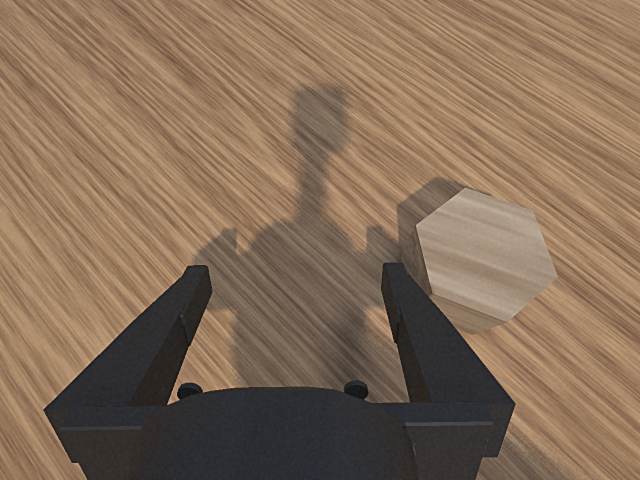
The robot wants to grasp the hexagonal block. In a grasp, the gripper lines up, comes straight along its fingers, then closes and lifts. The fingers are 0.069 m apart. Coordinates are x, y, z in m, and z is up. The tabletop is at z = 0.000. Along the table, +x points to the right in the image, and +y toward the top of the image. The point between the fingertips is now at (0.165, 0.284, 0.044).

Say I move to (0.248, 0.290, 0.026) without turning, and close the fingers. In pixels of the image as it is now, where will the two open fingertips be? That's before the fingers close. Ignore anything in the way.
(406, 277) and (559, 275)

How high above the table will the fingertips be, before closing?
0.026 m

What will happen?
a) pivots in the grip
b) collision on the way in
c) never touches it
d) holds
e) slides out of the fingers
d
